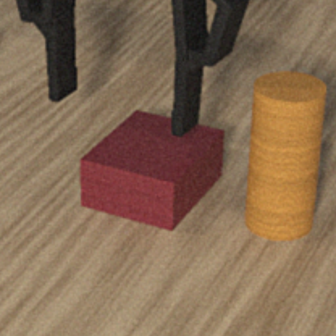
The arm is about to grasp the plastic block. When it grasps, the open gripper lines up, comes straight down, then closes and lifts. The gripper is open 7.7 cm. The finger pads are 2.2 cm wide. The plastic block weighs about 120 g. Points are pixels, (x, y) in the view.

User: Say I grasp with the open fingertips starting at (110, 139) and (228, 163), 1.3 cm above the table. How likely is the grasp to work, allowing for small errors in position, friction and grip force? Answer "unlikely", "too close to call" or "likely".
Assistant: likely
